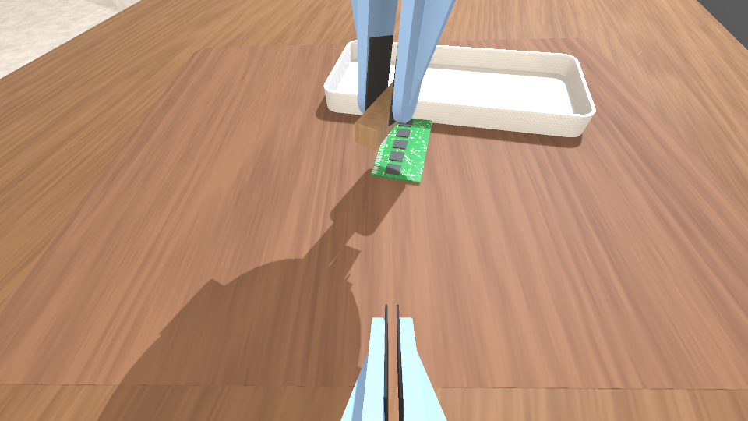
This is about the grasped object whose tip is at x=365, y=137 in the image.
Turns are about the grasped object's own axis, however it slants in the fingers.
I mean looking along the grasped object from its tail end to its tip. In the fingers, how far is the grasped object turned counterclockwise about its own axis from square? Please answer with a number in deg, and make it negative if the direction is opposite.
6.3

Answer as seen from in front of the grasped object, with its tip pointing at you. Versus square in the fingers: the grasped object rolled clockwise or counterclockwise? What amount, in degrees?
clockwise, 6.3°
